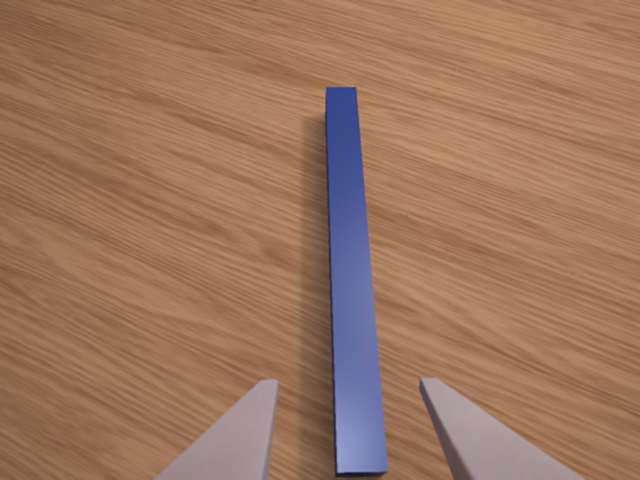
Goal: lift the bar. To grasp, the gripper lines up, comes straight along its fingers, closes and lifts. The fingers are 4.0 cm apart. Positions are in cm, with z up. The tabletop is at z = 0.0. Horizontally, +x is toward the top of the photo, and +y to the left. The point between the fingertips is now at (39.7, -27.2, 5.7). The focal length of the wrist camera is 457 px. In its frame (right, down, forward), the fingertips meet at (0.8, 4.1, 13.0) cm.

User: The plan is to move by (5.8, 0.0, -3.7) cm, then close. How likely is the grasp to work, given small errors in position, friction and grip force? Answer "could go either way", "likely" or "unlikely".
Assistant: could go either way
